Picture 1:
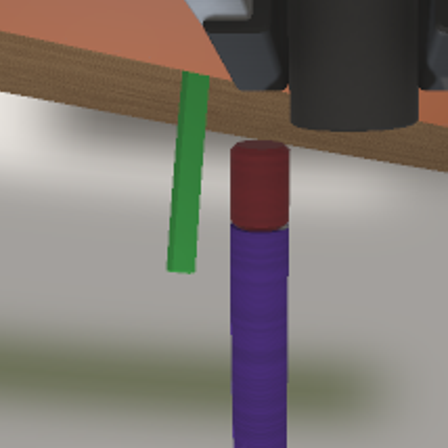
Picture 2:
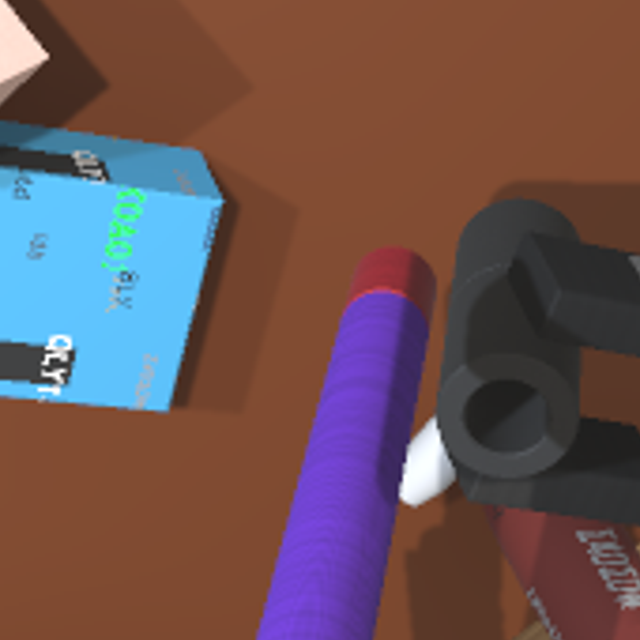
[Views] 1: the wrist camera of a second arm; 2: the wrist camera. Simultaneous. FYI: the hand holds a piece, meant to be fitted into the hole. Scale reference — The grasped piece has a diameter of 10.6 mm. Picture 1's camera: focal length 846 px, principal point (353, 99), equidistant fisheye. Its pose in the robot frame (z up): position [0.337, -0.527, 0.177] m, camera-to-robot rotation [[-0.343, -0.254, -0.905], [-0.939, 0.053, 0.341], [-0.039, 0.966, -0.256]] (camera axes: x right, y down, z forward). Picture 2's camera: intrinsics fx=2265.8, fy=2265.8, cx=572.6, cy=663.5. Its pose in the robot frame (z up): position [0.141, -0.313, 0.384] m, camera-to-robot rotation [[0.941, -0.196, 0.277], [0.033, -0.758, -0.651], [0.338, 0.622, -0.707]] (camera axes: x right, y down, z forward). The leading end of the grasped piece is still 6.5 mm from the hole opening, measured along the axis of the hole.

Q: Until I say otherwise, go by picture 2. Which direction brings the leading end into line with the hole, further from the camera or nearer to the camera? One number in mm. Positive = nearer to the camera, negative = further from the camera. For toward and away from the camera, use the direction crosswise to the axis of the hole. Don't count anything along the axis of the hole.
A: -21

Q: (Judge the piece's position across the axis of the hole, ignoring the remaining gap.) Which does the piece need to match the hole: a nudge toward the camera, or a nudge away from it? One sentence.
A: It needs a nudge away from the camera.

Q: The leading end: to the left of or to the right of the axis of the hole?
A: left

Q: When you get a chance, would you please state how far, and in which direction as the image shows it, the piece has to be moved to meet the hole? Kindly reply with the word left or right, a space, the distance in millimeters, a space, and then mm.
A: right 16 mm

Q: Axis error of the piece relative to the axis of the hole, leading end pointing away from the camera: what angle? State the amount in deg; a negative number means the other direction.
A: +3

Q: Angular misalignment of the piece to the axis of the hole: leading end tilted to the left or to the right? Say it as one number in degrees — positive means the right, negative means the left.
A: +1
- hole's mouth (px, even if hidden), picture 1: (354, 122)
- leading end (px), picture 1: (260, 144)
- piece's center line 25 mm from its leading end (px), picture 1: (259, 278)
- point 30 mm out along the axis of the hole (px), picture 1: (356, 311)
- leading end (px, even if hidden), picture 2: (395, 283)
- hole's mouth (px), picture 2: (507, 418)
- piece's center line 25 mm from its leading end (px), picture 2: (375, 371)
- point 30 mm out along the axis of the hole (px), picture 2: (497, 542)
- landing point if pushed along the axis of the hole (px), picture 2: (399, 259)
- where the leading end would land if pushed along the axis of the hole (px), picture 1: (259, 107)

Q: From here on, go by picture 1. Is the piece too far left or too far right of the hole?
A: left
